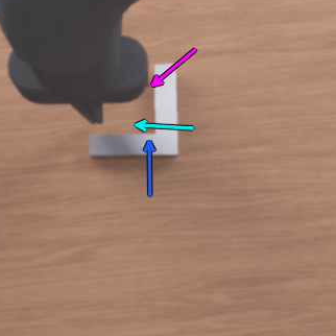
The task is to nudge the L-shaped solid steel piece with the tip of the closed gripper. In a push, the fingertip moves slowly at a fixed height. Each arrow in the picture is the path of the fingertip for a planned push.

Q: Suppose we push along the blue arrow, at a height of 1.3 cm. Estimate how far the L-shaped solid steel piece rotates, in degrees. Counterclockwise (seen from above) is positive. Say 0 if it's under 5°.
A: 0
